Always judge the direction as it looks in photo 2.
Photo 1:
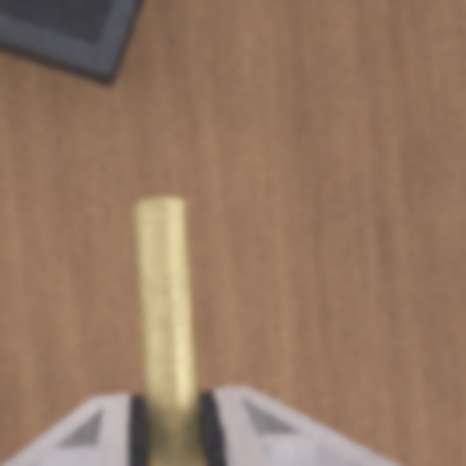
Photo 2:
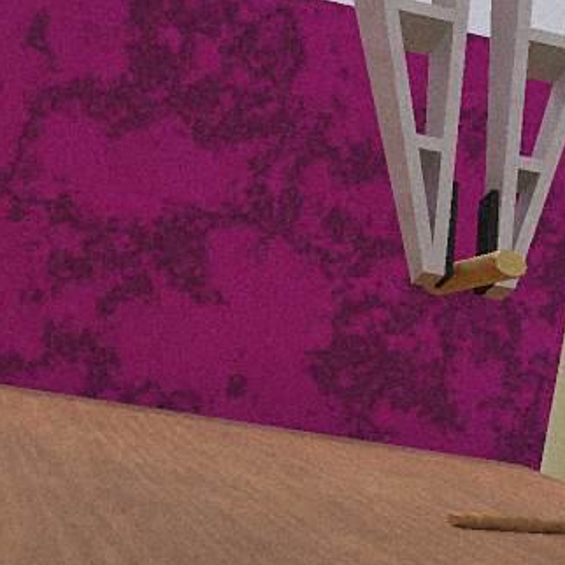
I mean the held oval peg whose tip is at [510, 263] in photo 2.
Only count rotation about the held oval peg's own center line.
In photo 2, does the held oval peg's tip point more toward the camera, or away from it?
toward
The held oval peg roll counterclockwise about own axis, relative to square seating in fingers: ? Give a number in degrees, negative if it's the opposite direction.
-12
